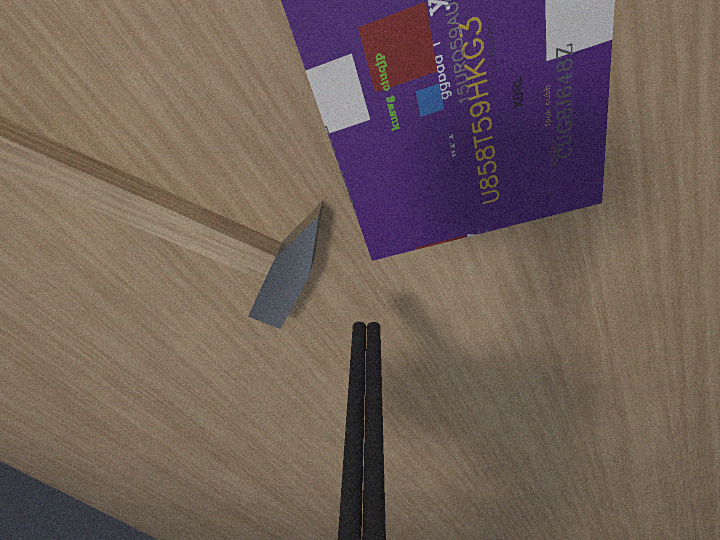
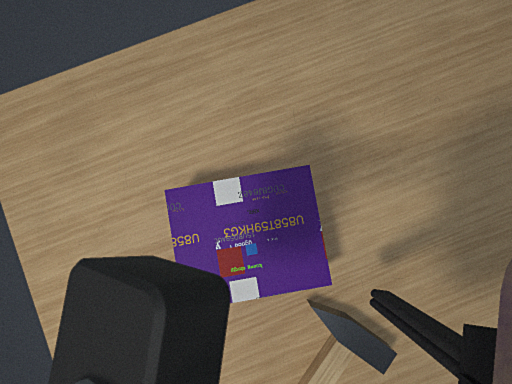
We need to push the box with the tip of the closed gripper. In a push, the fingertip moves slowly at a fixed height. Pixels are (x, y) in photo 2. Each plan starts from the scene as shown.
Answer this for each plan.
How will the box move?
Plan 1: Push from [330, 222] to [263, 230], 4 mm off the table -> It slides along with almost no turn.
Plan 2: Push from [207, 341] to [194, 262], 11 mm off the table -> It slides, and turns clockwise by about 20° (seen from above).
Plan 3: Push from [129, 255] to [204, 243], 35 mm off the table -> It slides along with almost no turn.
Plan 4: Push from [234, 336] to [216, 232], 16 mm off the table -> It slides, and turns clockwise by about 30° (seen from above).
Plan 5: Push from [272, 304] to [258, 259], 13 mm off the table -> It slides along with almost no turn.
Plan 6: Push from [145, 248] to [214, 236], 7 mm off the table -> It slides along with almost no turn.
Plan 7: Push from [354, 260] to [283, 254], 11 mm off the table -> It slides, and turns clockwise by about 10° (seen from above).
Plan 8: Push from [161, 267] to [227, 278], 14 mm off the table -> It slides, and turns counterclockwise by about 20° (seen from above).
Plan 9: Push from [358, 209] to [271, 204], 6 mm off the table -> It slides, and turns counterclockwise by about 15° (seen from above).
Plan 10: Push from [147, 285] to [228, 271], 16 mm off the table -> It slides, and turns counterclockwise by about 15° (seen from above).
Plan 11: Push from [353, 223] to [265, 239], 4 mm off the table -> It slides, and turns clockwise by about 10° (seen from above).
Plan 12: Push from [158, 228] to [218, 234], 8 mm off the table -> It slides along with almost no turn.
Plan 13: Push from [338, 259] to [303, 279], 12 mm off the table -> It slides, and turns clockwise by about 15° (seen from above).
